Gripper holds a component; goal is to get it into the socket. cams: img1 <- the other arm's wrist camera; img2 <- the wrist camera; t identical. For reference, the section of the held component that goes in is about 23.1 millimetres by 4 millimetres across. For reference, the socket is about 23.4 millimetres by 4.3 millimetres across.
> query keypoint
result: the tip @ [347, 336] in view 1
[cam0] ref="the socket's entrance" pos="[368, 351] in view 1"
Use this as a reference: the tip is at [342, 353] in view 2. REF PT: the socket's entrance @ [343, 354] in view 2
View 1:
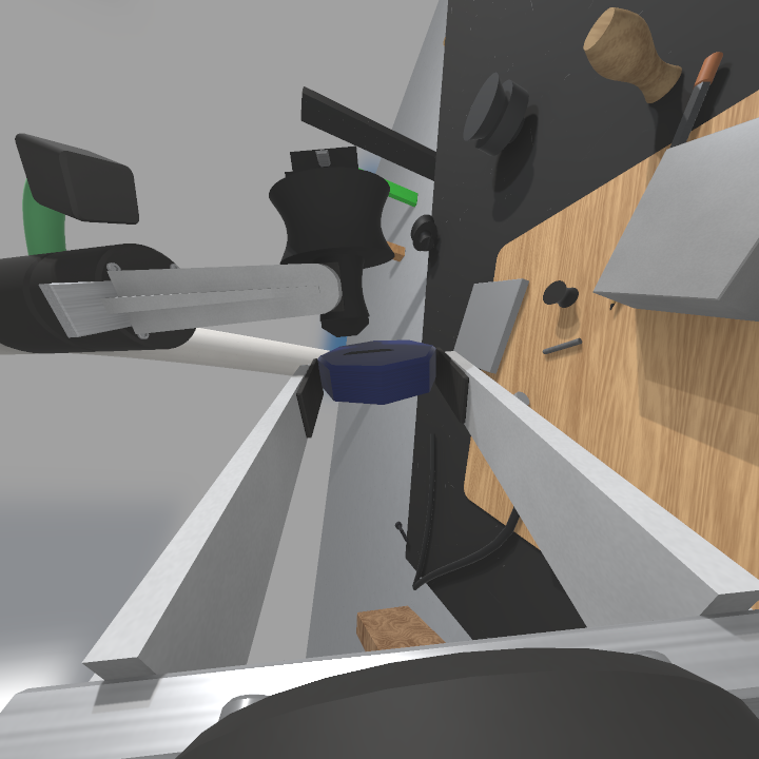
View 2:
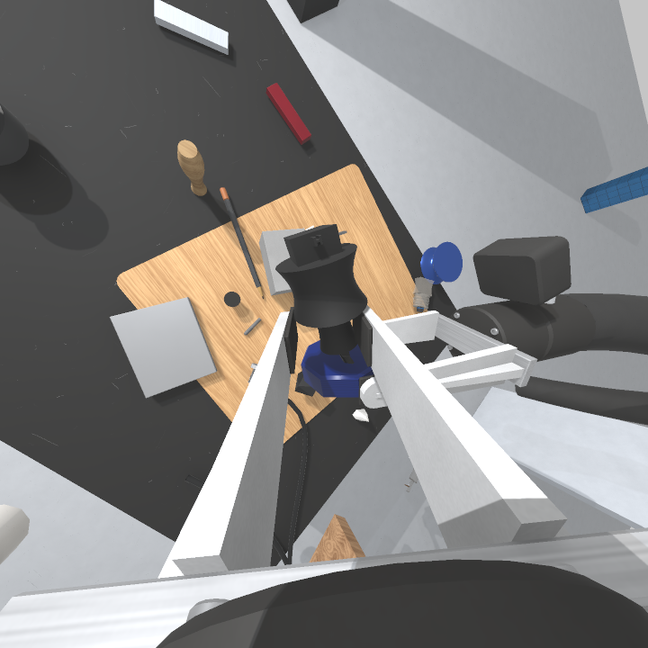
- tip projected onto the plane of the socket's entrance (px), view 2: [343, 363]
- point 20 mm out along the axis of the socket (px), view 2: [340, 328]
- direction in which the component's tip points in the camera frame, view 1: [0.10, 0.97, 0.20]
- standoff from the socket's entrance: 0.78 cm

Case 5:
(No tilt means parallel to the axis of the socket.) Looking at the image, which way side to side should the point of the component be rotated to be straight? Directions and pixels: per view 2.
Left

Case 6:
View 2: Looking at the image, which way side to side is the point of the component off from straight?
Right
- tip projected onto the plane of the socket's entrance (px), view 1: [348, 351]
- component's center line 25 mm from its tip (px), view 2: [332, 319]

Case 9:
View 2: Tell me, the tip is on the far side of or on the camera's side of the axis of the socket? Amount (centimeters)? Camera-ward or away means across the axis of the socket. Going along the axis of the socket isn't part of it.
1.06 cm to the camera's side
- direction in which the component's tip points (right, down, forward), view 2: [0.27, 0.85, 0.45]
